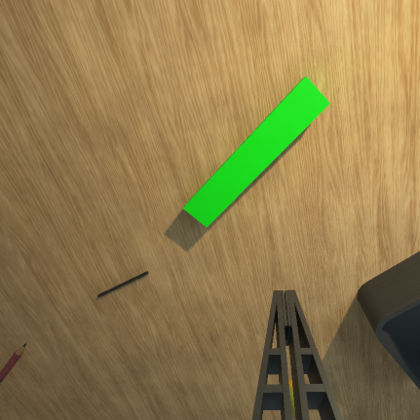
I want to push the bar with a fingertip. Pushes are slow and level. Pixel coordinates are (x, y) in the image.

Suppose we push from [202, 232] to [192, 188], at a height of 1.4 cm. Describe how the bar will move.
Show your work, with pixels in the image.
In the image, it goes mostly up.
The center of mass is at [251, 157].
The push's line passes left of the center of mass.
Pushing up, left of the center of mass, turns it clockwise.
Answer: It slides, and turns clockwise by about 15° (seen from above).
